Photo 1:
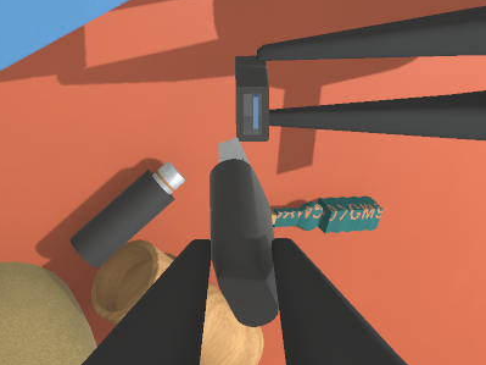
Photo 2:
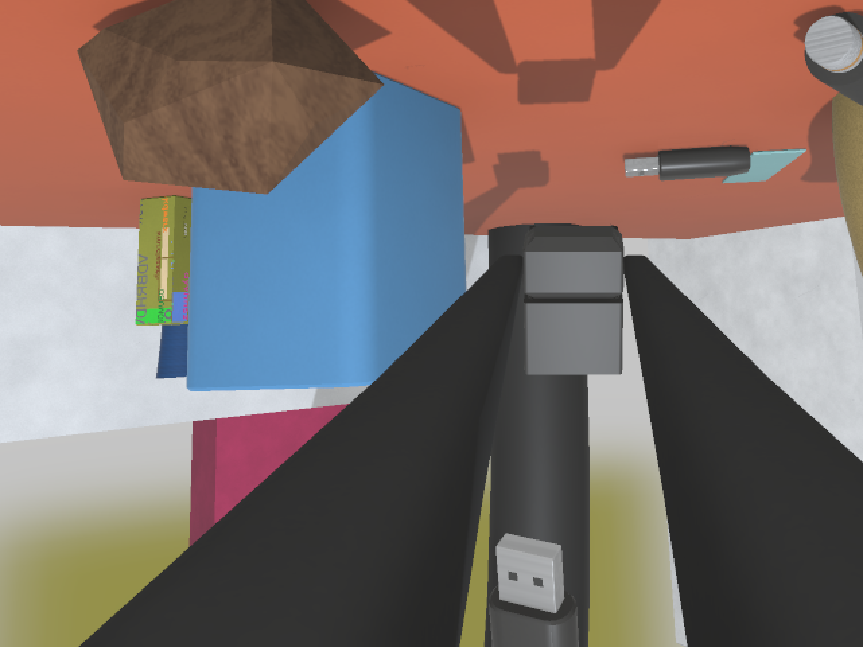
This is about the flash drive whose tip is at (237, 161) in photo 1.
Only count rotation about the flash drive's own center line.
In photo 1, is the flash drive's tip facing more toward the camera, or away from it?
Away
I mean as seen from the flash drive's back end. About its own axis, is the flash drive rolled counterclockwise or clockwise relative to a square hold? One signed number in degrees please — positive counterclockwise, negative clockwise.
21
